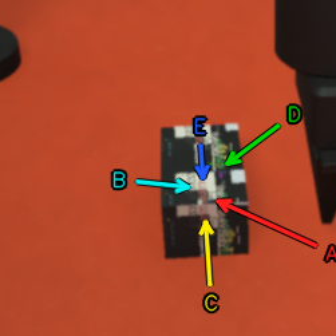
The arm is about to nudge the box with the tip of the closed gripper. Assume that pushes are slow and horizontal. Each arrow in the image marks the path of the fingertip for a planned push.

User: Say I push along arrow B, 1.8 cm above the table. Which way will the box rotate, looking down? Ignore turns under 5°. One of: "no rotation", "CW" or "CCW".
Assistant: no rotation
